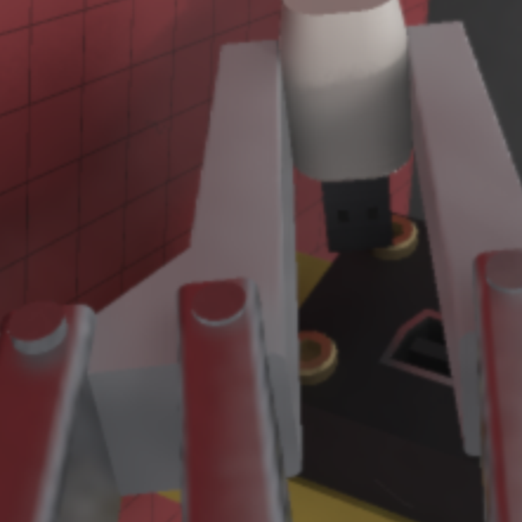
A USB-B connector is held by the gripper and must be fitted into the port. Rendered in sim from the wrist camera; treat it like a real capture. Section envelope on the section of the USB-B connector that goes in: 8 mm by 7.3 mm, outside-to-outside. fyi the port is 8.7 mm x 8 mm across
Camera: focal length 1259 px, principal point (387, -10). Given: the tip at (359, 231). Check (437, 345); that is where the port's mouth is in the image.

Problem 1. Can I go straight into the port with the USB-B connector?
Not yet. Turn the USB-B connector 31° clockwise, as seen from its tail end. Shift the USB-B connector 8.4 mm right and 11.4 mm to the near side. Then slide it straight in.

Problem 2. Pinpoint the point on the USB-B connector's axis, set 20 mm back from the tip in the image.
(347, 98)

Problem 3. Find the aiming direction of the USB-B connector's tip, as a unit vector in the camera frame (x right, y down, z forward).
[0.06, 0.87, 0.49]

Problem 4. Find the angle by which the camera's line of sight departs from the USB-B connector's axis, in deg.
50

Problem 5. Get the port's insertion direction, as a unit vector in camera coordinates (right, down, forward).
[0.06, 0.86, 0.51]

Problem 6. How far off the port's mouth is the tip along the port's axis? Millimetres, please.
8.8 mm

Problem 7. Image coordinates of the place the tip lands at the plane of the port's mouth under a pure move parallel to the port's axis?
(364, 284)

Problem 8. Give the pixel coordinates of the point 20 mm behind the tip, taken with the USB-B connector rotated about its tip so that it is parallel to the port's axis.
(346, 100)
